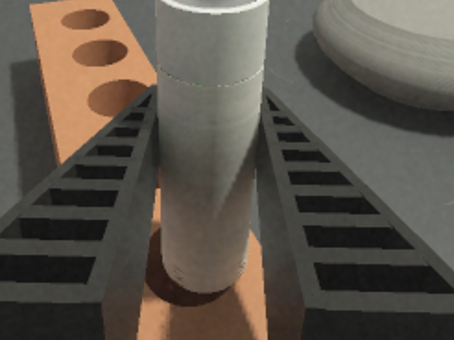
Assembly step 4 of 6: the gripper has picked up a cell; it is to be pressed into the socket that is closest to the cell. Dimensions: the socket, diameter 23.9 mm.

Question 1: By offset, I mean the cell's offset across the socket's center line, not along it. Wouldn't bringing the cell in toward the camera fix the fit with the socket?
Yes
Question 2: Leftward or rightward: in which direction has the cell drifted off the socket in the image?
Rightward
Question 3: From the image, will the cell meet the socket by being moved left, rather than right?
Yes
